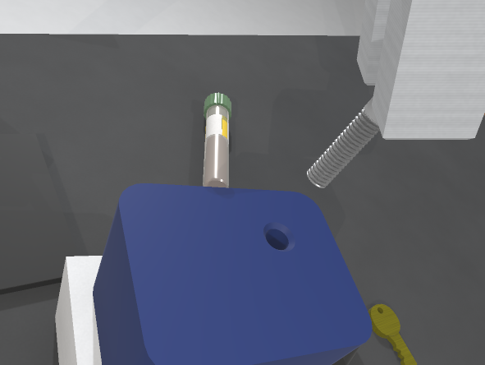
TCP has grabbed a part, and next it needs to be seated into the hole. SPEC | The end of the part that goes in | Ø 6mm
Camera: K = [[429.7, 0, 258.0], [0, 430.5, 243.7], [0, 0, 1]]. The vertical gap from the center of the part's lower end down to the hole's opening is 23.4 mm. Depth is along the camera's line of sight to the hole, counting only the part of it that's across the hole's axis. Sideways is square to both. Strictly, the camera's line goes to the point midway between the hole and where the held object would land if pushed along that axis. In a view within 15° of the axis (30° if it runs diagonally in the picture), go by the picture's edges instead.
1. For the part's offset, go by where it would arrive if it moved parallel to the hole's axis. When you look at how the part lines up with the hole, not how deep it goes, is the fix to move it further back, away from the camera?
Yes
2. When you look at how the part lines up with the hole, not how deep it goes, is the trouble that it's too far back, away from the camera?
No
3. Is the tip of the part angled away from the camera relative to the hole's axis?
no
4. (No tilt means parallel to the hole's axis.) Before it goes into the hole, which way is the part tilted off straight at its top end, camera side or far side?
Far side
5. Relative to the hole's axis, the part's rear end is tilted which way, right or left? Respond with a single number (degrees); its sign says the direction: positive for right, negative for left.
5
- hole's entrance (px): (279, 236)
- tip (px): (316, 179)
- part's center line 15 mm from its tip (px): (359, 132)
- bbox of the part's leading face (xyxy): [306, 170, 325, 188]
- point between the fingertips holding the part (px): (406, 97)
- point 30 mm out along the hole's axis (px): (338, 161)
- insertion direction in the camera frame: [-0.42, 0.56, 0.72]
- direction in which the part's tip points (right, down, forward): [-0.54, 0.58, 0.60]
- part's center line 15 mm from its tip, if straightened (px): (352, 132)
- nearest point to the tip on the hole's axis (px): (323, 180)
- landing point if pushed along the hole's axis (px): (272, 235)
